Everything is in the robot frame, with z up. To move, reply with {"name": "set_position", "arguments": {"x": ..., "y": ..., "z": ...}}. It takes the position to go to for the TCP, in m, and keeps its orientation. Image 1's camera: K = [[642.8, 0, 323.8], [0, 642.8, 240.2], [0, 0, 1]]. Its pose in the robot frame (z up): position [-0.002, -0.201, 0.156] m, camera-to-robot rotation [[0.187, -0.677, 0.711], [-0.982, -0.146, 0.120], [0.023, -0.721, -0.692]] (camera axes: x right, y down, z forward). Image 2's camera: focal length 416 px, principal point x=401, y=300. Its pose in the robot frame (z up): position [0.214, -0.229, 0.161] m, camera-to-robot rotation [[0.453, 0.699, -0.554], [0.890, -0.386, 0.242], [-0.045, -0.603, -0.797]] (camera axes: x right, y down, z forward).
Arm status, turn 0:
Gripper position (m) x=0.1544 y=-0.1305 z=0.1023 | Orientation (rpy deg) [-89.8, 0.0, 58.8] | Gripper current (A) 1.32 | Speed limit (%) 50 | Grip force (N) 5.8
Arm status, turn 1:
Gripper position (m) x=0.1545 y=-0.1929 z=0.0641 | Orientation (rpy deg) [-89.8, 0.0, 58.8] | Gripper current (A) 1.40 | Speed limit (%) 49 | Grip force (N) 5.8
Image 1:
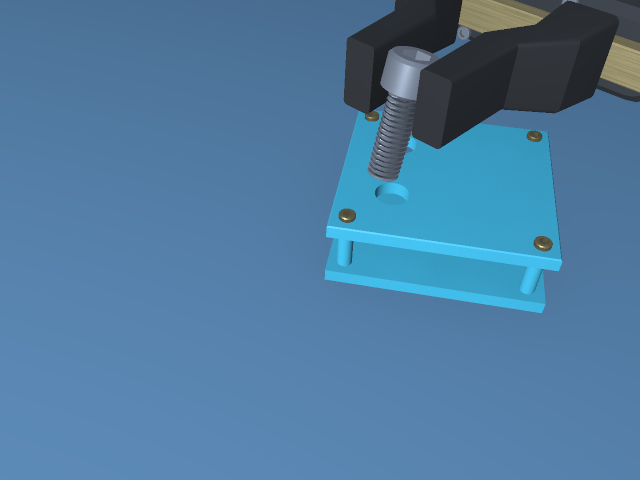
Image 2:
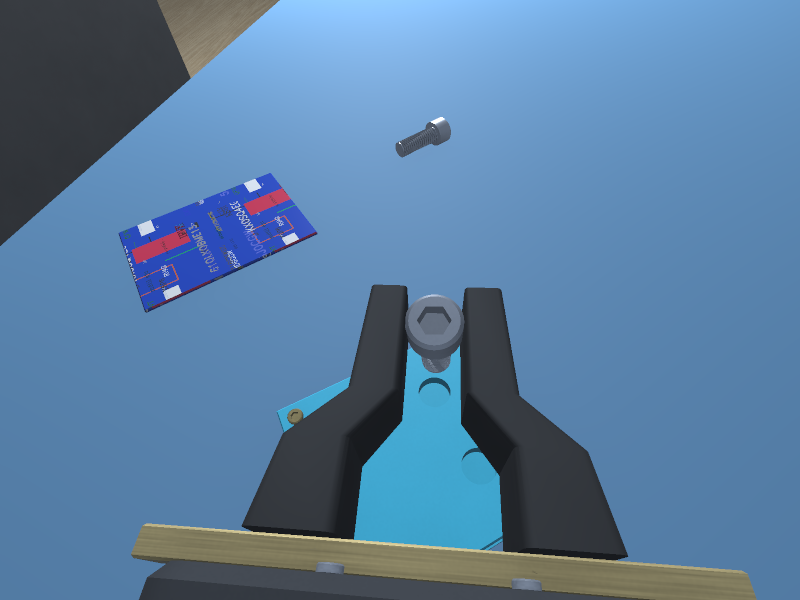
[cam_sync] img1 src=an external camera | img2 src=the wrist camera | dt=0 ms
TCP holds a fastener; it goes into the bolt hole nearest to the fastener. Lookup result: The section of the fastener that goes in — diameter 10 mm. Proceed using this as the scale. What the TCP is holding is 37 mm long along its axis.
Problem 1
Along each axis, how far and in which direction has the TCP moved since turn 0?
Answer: x=0.0001 y=-0.0624 z=-0.0382
